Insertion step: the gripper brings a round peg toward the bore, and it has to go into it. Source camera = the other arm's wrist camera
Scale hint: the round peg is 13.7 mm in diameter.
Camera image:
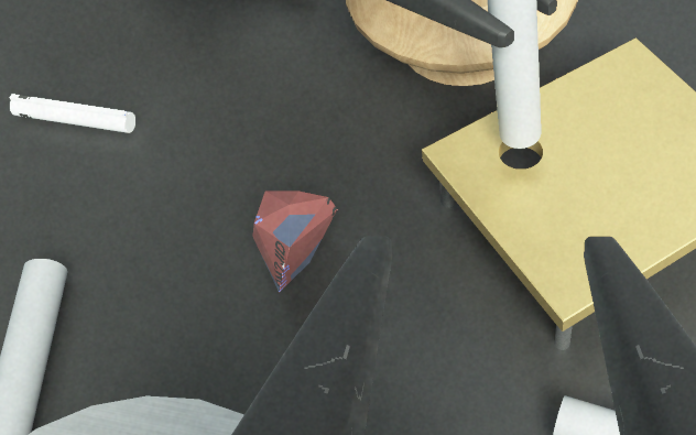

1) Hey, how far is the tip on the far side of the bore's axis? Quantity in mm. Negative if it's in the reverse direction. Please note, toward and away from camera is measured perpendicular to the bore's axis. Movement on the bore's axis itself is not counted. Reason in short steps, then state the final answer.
Tip at (520, 132), bore at (520, 151)
Gap along the axis ≈ 9.8 mm
Pushed straight in, it lands at (519, 151)
Its miss has a component of 0.4 px to the far side
Scale that way ≈ 2.32 px/mm
Offset = 0.4 / 2.32 = 0.2 mm
Answer: 0.2

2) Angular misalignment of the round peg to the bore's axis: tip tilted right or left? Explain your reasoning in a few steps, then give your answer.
Tip at (520, 132)
50 mm back along its center line: (512, 16)
If it were straight, that would be at (522, 17)
The difference has a component of 9.9 px left
At about 3.55 px/mm, that's 9.9 / 3.55 = 2.8 mm
Its rear end leans asin(2.8 / 50) = 3° that way, so its tip points right
Answer: Right
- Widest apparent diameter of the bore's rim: 45 px
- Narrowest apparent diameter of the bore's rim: 34 px
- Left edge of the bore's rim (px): (498, 151)
